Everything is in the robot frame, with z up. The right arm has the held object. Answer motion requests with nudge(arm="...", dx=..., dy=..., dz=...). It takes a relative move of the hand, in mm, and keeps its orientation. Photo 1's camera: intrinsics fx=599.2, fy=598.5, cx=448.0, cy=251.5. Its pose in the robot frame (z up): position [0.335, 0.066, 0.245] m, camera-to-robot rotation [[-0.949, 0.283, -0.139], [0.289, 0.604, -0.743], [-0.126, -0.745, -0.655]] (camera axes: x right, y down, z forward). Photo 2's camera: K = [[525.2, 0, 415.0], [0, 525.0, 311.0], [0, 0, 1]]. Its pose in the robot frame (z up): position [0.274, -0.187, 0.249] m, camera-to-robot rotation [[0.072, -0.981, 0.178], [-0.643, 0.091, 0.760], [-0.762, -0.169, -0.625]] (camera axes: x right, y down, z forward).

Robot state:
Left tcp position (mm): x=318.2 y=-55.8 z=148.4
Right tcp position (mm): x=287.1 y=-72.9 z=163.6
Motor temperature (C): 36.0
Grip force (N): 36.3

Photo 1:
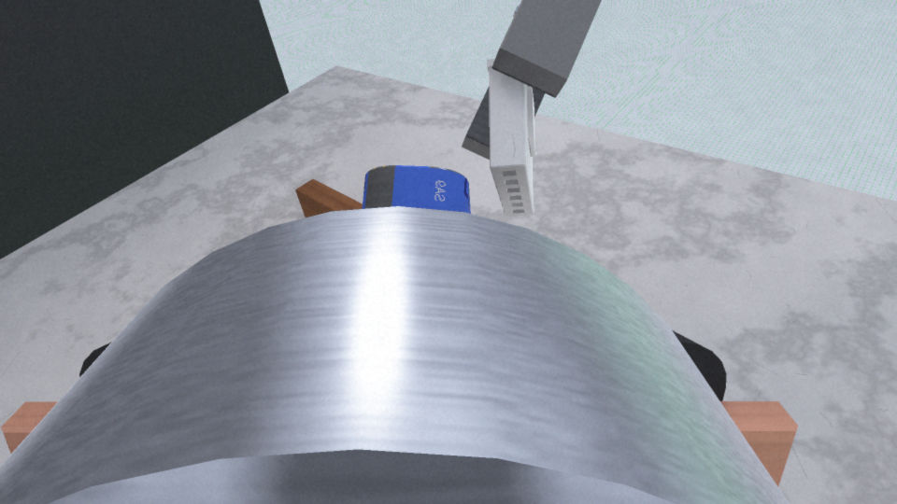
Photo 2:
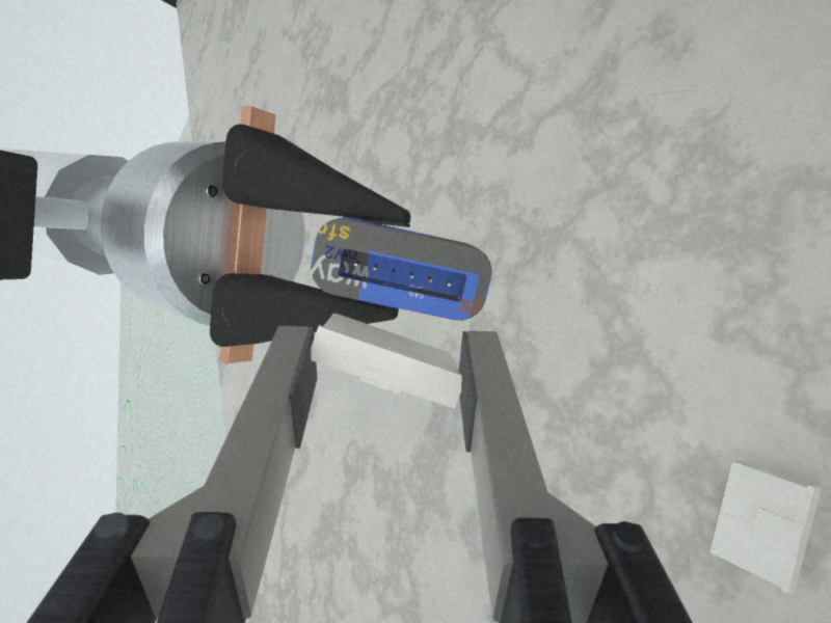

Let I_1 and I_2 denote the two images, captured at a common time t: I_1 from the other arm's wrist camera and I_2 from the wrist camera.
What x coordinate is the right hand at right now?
287.1 mm

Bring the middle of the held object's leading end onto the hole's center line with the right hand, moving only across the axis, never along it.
nudge(arm="right", dx=20.3, dy=-7.8, dz=2.8)

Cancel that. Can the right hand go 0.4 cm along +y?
nudge(arm="right", dx=0.0, dy=4.0, dz=0.0)
